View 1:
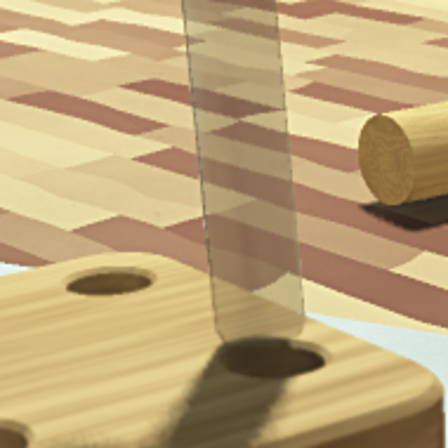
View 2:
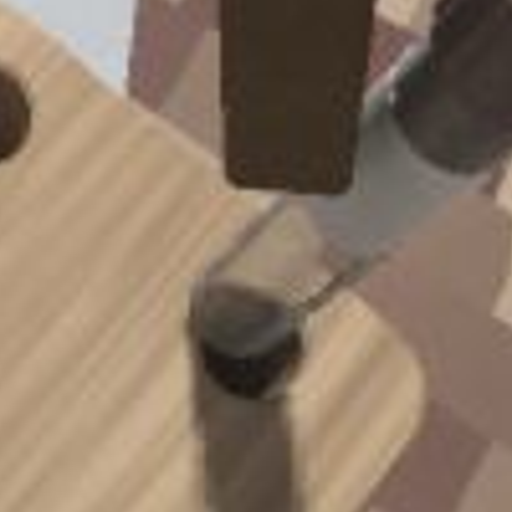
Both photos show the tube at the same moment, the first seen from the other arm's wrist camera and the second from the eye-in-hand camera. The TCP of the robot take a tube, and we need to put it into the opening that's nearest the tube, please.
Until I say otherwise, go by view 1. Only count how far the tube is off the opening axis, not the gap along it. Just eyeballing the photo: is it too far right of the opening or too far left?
It's too far left.
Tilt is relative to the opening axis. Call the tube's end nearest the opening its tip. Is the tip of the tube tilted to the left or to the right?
The tip is tilted to the right.
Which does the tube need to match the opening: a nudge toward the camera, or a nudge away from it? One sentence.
It needs a nudge toward the camera.
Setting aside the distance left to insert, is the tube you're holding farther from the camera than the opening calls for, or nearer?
Farther
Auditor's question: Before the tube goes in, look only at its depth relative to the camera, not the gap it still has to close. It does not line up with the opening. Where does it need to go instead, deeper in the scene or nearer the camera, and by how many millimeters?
Nearer the camera, 3.4 mm
